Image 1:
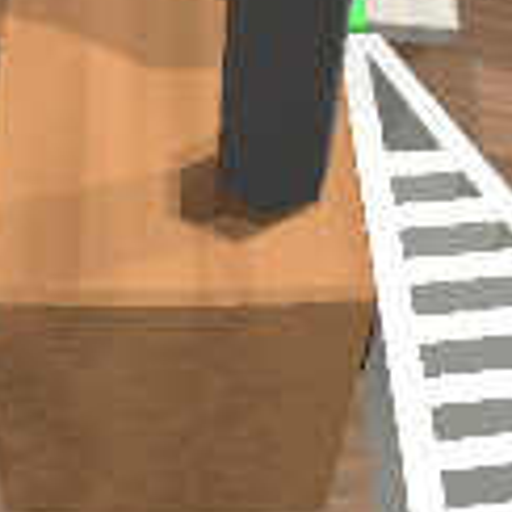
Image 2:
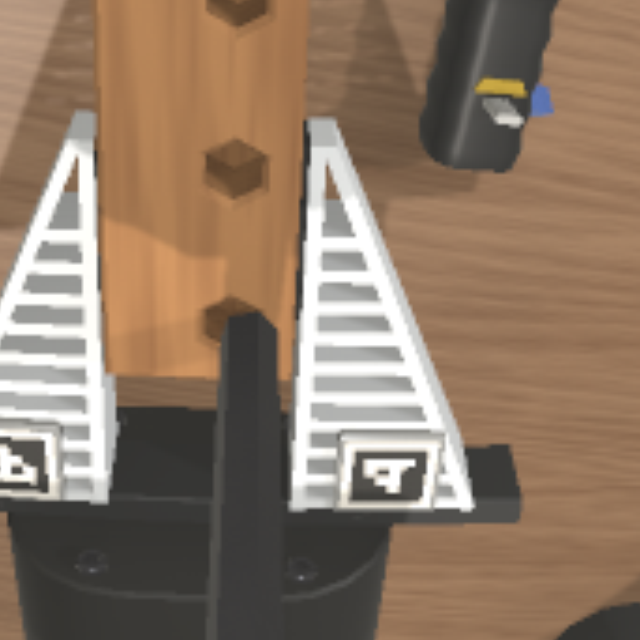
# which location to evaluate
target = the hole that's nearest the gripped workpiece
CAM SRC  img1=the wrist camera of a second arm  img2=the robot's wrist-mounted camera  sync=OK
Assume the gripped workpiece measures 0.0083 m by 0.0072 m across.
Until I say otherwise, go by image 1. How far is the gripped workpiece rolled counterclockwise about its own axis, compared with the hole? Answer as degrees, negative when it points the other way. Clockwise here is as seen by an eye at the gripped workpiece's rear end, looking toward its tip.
-16
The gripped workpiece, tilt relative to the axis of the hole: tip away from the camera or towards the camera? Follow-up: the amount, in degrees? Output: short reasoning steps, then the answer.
If it were straight, the gripped workpiece would be seen about 37° from end-on
It's seen about 37° from end-on
Its rear end leans 37 - 37 = 0°
Answer: 0°
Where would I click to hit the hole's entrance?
[234, 184]
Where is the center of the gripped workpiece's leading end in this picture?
[273, 174]
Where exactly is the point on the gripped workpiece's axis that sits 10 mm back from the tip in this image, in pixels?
[282, 86]
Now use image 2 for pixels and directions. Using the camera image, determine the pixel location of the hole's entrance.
[230, 326]
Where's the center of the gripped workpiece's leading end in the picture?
[249, 332]
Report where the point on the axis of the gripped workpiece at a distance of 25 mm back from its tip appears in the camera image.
[247, 449]
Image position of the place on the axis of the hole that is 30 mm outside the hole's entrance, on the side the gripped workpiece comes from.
[225, 469]
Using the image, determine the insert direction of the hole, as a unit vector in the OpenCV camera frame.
[0.03, -0.38, 0.92]
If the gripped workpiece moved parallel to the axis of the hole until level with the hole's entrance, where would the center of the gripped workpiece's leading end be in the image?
[249, 327]
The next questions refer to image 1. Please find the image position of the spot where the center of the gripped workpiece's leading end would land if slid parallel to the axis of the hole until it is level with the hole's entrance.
[272, 183]
